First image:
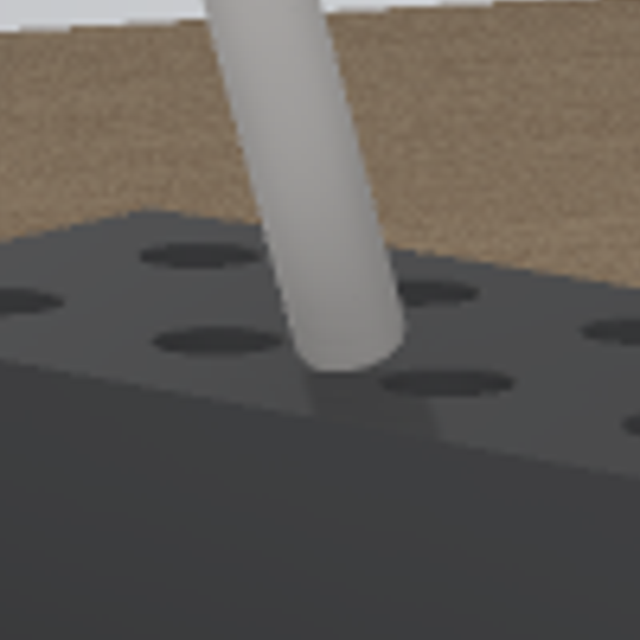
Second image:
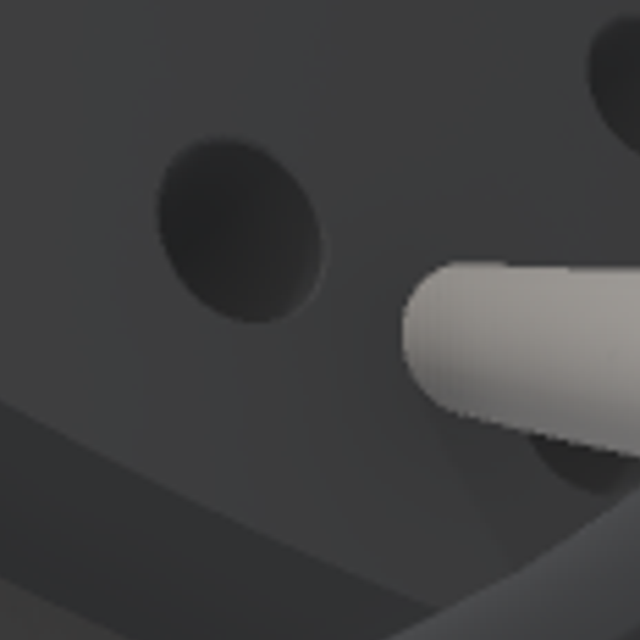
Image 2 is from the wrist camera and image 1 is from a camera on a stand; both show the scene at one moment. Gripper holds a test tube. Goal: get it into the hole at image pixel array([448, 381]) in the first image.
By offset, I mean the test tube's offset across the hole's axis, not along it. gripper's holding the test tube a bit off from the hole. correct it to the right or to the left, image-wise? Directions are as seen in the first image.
to the right
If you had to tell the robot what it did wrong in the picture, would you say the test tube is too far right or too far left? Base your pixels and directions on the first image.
I'd say it's too far left.
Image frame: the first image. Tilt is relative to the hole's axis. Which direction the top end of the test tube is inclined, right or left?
It is inclined to the left.
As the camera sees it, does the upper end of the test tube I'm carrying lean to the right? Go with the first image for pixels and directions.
No
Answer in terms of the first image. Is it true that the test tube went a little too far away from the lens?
Yes
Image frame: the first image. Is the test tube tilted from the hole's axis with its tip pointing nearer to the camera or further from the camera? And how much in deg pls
15° further
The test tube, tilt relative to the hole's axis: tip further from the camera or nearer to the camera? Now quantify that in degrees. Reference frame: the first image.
15° further
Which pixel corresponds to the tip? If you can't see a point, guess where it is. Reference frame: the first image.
(353, 346)
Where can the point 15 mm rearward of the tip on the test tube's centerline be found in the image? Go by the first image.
(311, 188)
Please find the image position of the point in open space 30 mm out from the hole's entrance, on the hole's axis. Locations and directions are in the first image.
(446, 21)
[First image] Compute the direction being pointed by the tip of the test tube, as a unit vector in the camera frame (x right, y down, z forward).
[0.23, 0.86, 0.45]
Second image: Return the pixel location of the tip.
(466, 339)
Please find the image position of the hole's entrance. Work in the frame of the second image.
(593, 409)
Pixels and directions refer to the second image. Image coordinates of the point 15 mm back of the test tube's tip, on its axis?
(556, 352)
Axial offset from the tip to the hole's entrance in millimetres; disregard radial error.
1.5 mm
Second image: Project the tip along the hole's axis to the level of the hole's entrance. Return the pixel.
(455, 345)
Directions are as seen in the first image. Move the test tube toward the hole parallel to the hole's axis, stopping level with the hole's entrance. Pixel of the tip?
(353, 365)
